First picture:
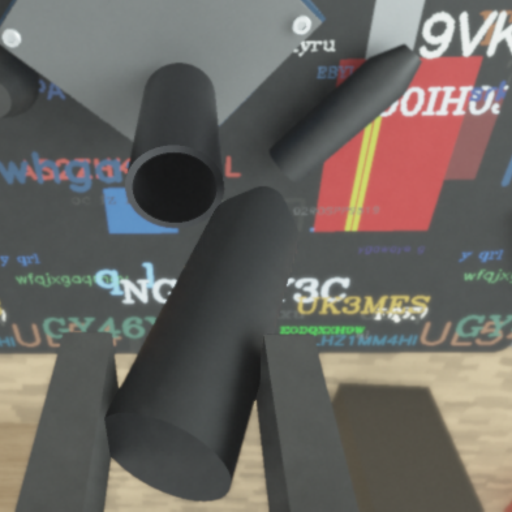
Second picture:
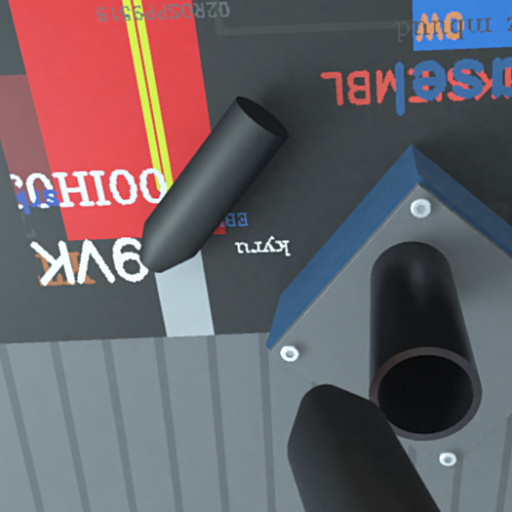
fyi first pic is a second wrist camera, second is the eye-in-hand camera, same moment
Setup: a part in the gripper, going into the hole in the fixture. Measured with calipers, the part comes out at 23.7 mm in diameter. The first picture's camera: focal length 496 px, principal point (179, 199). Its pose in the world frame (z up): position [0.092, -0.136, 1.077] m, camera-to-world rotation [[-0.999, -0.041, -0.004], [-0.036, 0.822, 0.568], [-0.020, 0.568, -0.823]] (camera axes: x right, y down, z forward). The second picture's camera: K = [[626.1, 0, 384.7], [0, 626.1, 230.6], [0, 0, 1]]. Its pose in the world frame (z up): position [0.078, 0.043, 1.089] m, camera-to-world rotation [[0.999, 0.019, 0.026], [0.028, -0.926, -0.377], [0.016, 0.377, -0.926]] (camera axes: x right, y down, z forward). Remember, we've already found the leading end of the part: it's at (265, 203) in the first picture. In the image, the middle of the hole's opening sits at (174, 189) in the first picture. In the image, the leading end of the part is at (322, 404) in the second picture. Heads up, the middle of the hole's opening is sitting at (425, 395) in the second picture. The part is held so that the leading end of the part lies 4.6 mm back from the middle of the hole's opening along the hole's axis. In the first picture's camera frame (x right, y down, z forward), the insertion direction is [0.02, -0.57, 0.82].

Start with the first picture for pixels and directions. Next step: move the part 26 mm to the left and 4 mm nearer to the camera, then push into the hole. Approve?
Not yet. Tilt the part's back end 19 deg to the right, pivoting on its tip. Then make that move, and guide it straight in.
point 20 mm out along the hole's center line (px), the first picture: (172, 232)
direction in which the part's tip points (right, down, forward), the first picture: [0.35, -0.54, 0.76]
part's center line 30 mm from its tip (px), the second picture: (360, 489)
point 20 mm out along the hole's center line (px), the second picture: (432, 450)
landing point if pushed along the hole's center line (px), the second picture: (323, 392)
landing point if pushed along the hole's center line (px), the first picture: (263, 194)
